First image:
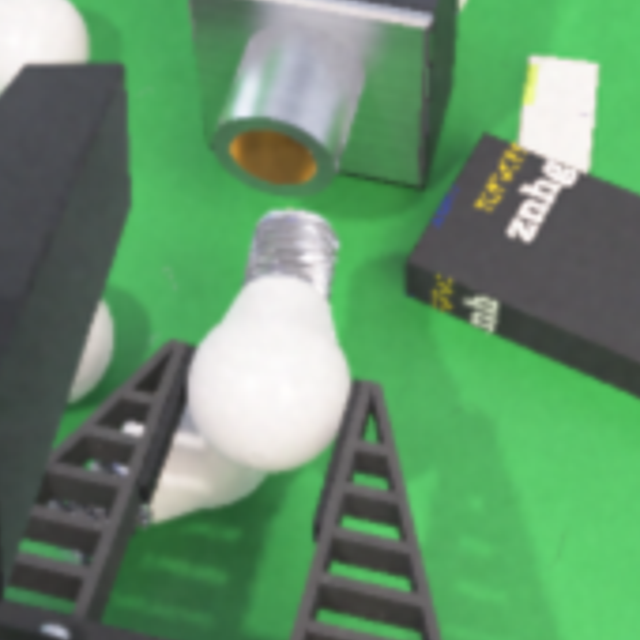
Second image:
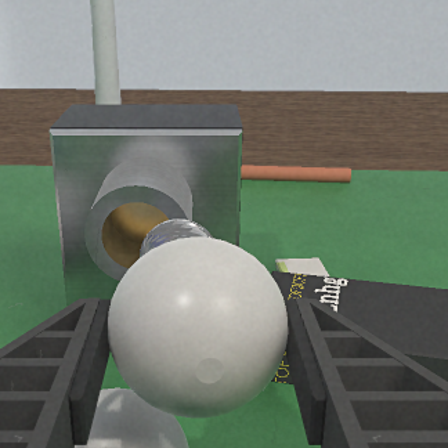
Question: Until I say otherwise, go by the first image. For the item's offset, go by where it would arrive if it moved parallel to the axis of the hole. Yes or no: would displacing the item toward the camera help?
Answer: No

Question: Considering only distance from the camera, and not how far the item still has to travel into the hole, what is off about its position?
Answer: It is too close to the camera

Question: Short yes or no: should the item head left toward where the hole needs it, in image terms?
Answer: Yes

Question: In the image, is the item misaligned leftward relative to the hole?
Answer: No

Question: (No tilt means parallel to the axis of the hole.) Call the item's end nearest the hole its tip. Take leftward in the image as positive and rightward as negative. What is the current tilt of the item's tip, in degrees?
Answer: 6°

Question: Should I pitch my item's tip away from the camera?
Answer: No.
